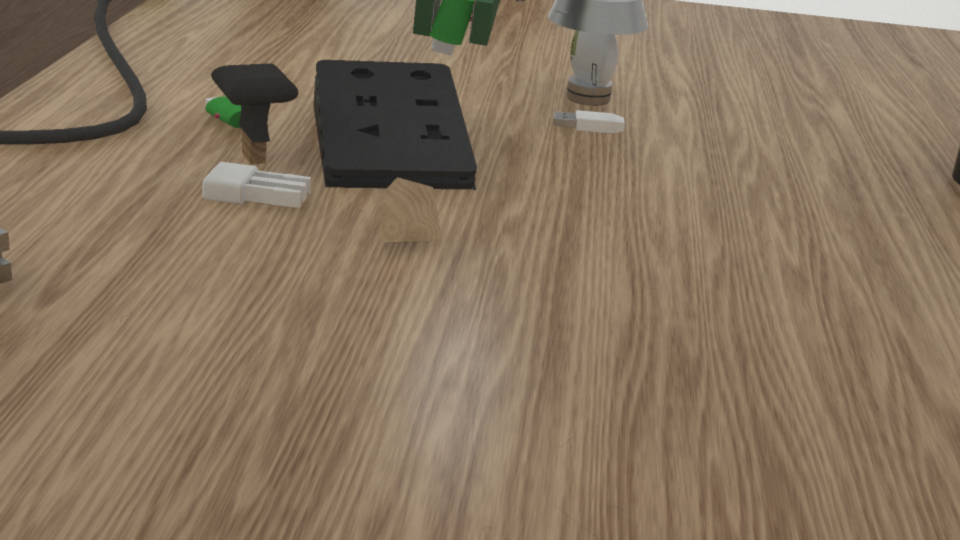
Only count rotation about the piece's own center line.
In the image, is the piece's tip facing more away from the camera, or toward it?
away
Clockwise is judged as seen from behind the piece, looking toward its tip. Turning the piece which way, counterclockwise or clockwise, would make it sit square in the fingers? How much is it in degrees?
clockwise, 15°
